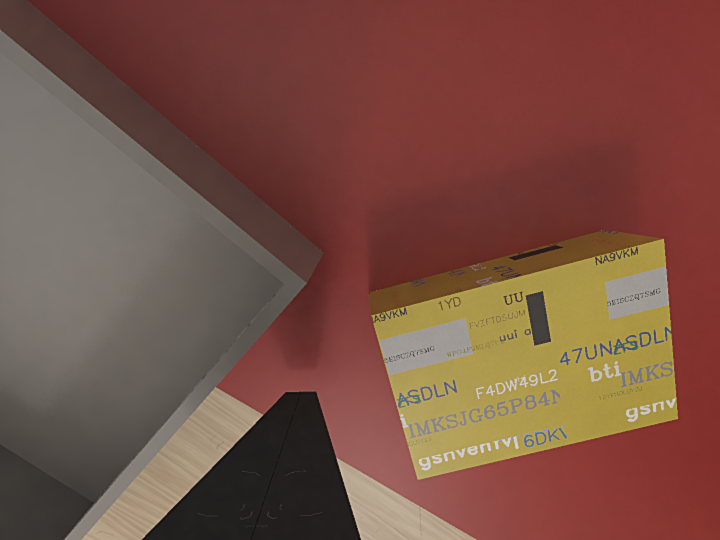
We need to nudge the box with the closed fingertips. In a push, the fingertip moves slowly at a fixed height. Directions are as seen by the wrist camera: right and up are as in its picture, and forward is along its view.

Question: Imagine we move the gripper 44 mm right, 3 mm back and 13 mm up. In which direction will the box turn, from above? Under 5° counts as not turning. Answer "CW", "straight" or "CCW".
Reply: straight

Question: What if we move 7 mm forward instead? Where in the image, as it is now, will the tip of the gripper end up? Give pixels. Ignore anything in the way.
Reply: (305, 395)
